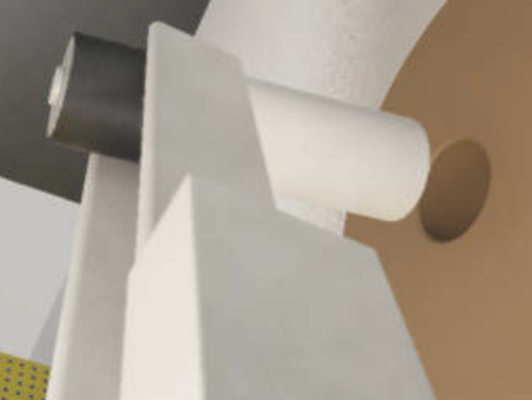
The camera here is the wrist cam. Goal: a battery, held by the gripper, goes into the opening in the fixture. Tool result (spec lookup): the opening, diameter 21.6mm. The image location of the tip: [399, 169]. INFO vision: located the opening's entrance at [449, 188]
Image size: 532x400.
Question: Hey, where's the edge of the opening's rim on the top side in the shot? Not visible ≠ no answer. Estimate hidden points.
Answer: [468, 139]
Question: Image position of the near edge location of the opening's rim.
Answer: [482, 201]
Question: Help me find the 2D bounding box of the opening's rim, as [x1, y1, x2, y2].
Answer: [415, 138, 488, 240]
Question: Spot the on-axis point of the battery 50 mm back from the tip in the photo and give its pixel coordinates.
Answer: [164, 111]
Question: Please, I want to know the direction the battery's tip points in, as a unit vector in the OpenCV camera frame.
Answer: [0.95, 0.24, 0.19]
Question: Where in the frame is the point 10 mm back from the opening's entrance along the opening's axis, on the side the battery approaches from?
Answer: [408, 172]
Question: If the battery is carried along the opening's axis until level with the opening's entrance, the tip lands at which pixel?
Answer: [449, 188]
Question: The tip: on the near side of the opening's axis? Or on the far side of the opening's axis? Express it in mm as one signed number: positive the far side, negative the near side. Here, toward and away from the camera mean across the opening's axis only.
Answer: 0.1
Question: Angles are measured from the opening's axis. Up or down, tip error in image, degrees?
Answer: Up 6°
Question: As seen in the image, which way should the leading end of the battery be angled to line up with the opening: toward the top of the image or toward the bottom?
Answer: bottom
